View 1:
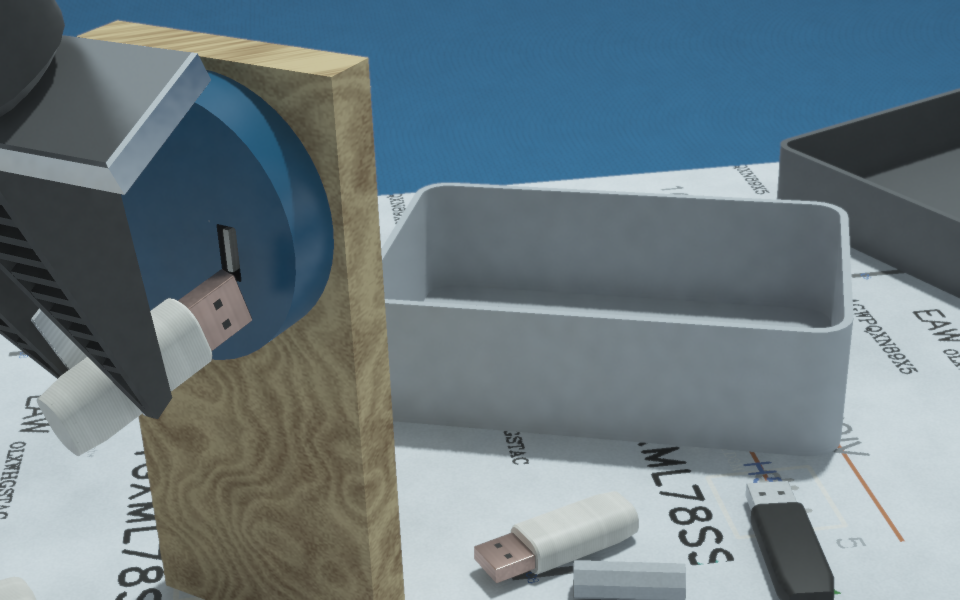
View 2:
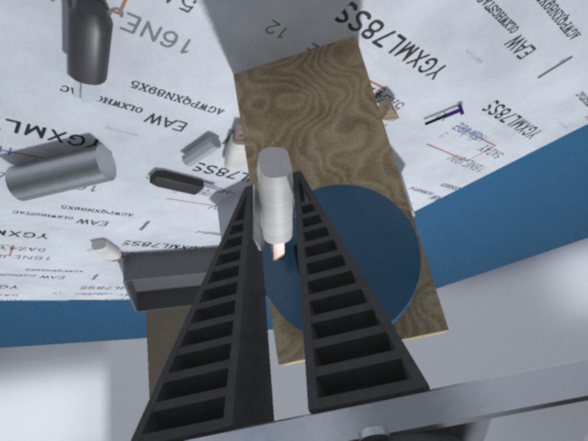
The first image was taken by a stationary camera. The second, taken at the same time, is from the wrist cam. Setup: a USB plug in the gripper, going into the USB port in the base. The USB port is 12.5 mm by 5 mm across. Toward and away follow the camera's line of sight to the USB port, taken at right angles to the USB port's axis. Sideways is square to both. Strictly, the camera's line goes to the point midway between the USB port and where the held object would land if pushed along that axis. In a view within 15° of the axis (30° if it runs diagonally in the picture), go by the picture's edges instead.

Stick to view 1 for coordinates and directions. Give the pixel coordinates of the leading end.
(237, 294)
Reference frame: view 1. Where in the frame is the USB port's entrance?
(229, 253)
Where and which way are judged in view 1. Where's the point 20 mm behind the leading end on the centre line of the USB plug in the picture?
(159, 352)
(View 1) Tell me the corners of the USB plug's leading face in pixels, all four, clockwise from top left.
(221, 268), (234, 275), (253, 320), (240, 312)
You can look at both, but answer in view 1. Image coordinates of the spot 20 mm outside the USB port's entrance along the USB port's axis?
(165, 292)
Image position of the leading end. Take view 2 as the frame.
(277, 247)
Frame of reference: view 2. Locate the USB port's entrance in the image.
(301, 258)
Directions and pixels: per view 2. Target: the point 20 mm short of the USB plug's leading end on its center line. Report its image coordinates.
(276, 213)
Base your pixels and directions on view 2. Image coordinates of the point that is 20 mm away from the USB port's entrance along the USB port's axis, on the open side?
(289, 244)
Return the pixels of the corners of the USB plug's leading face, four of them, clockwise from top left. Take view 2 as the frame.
(269, 235), (280, 234), (285, 259), (273, 260)
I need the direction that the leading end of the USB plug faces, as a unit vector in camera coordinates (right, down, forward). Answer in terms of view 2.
[-0.02, 0.63, 0.78]
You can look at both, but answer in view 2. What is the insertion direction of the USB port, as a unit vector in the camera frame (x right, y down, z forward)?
[0.23, 0.33, 0.91]
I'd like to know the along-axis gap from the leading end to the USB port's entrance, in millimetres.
7.5
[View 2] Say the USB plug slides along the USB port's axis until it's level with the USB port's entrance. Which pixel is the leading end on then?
(282, 252)
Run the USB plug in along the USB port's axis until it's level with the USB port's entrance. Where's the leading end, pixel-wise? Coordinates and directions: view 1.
(260, 279)
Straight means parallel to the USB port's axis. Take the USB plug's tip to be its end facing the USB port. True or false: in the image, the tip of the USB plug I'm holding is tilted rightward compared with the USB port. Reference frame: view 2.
False
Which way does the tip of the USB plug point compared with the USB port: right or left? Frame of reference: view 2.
Left
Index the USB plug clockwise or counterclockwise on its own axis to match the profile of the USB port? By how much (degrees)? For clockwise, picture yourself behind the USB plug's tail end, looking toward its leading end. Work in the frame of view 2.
1° clockwise
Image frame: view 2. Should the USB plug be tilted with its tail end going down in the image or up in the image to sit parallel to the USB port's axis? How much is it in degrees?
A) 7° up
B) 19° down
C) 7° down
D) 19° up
B
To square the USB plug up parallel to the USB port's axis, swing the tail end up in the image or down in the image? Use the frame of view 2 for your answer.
Down
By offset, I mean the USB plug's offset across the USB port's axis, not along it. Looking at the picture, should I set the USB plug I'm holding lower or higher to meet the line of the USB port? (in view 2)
lower
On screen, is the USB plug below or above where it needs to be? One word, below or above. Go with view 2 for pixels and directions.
above
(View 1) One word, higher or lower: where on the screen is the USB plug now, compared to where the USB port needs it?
lower
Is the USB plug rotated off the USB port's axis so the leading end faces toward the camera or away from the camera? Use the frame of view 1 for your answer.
Toward
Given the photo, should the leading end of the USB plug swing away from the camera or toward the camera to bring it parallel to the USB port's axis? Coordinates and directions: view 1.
Away
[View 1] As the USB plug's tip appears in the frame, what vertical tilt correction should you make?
Tip tilted down
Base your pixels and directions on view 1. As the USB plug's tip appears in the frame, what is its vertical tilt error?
Tip tilted up
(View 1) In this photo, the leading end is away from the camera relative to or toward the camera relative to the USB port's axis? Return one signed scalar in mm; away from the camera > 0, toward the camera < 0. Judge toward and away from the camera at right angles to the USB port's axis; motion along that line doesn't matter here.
-3.4
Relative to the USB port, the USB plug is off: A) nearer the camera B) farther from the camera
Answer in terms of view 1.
A
